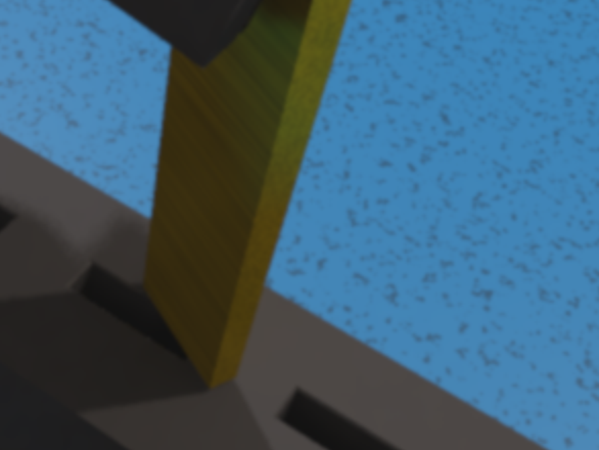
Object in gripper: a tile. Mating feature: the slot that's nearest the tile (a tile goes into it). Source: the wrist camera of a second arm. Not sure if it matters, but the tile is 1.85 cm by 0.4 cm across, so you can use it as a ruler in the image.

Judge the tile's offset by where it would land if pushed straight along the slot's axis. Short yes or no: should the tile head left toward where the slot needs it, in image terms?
Yes

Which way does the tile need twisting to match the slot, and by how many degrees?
Counterclockwise, 26°

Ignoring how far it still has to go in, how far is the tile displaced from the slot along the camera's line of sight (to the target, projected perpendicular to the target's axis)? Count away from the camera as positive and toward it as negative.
-2.8 mm

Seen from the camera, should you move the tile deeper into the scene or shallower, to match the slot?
Deeper
